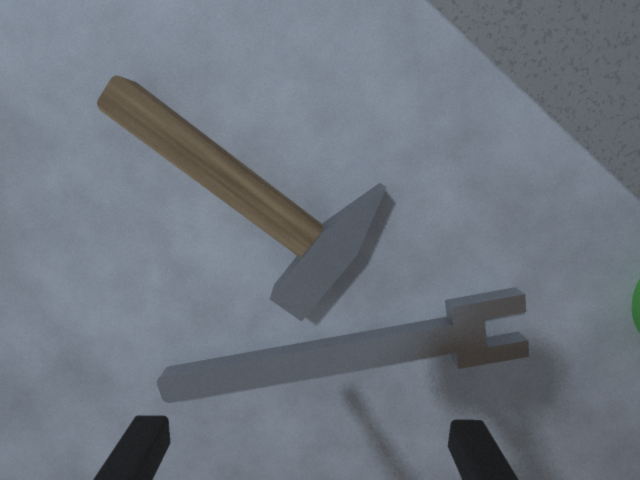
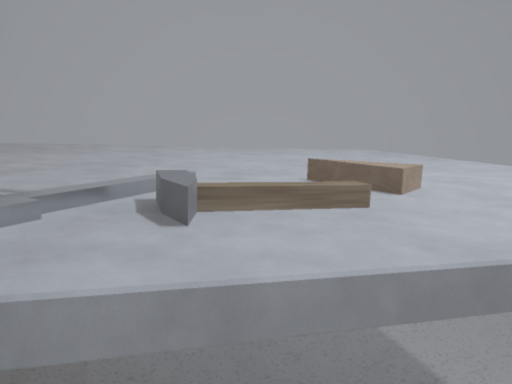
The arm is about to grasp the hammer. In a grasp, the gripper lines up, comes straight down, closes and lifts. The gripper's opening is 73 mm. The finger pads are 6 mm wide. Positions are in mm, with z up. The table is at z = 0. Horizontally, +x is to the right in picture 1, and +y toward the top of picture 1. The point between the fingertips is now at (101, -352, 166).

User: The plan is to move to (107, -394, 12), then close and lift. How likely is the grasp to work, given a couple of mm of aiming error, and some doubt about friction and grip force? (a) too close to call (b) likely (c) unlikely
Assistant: c
